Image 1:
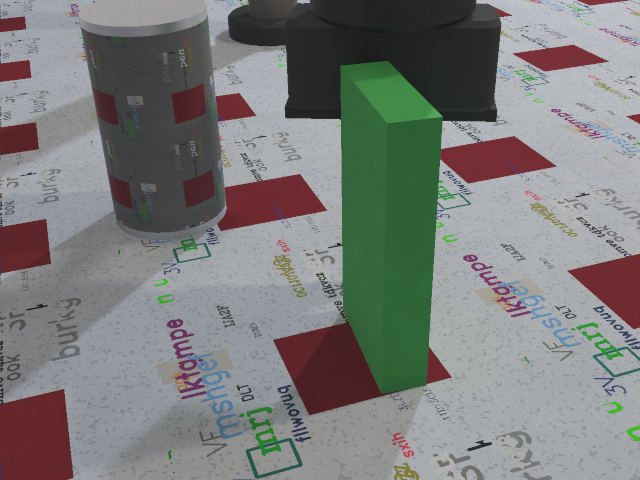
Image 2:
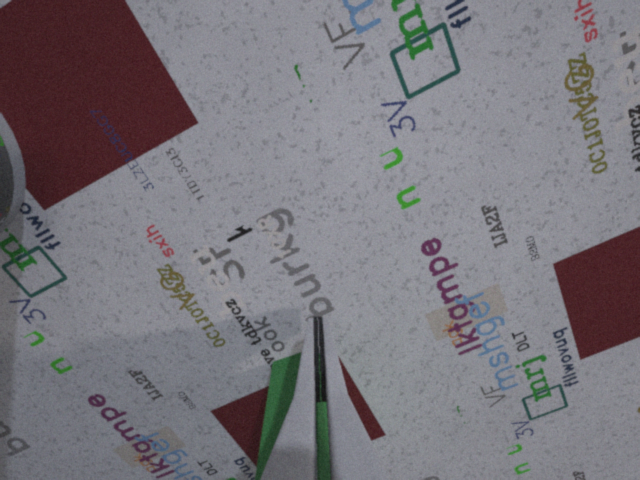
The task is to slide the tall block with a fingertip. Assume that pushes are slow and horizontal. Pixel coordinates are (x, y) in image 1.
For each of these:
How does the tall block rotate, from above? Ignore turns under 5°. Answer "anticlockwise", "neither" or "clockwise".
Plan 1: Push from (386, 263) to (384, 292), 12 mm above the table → neither
